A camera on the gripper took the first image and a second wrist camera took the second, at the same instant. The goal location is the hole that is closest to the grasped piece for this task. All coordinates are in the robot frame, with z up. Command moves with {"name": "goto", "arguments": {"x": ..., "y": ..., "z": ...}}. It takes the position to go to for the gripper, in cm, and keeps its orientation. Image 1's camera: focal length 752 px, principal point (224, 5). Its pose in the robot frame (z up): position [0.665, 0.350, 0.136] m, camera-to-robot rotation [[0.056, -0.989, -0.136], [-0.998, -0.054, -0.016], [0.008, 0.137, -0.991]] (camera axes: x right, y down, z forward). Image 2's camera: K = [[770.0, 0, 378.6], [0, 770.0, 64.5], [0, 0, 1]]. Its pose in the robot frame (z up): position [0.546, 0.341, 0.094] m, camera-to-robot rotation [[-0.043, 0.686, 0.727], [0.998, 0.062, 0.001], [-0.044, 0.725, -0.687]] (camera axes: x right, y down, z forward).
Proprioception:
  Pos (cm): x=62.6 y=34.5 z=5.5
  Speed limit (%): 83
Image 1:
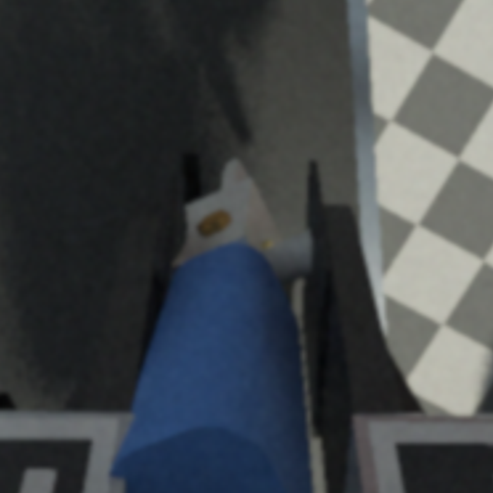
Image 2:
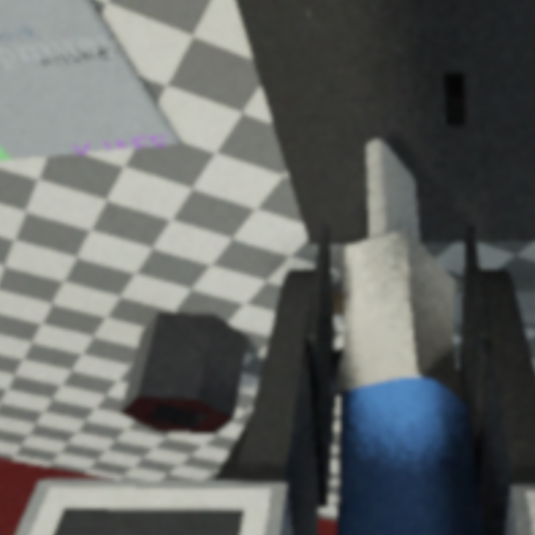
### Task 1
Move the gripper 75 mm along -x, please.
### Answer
{"name": "goto", "arguments": {"x": 55.1, "y": 34.5, "z": 5.5}}

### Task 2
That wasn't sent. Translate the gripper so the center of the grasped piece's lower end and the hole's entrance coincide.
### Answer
{"name": "goto", "arguments": {"x": 62.3, "y": 35.3, "z": 4.7}}
